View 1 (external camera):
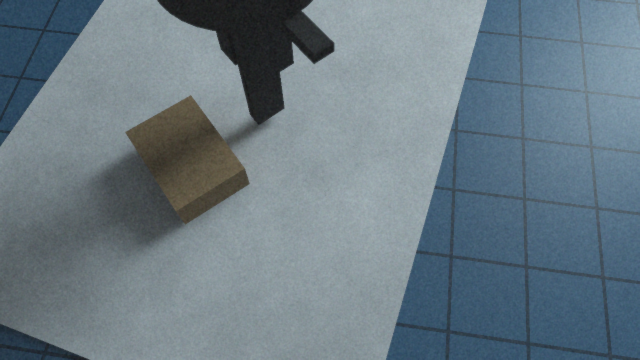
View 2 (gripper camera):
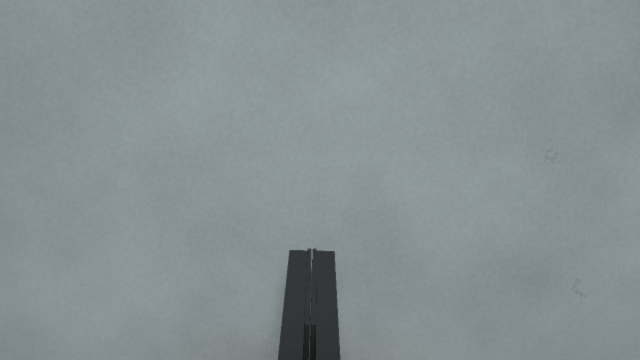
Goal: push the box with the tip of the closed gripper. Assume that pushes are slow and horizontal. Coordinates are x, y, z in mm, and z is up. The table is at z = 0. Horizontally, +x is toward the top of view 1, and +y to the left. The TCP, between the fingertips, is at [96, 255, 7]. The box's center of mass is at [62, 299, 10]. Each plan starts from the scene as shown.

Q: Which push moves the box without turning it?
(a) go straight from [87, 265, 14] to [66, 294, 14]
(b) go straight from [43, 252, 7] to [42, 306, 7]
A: (a)

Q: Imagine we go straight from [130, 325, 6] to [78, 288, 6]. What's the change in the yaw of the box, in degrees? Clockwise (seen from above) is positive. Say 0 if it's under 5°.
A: 16

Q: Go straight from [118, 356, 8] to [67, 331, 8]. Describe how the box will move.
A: It slides, and turns counterclockwise by about 10° (seen from above).

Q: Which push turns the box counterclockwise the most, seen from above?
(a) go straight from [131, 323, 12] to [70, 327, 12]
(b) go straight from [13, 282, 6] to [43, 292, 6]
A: (a)

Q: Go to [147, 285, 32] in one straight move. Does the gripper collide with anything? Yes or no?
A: No

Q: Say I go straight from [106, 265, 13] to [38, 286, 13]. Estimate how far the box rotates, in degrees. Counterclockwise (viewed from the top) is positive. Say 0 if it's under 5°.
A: -42

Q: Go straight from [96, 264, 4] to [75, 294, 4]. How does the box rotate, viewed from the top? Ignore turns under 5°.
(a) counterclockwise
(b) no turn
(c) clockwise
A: a

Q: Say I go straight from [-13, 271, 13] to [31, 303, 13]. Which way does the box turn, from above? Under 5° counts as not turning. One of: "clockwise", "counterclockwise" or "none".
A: clockwise

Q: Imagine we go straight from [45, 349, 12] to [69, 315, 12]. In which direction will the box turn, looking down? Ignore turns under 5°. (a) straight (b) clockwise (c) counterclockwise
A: b

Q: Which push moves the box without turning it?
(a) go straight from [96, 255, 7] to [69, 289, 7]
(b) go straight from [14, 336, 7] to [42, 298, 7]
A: (a)
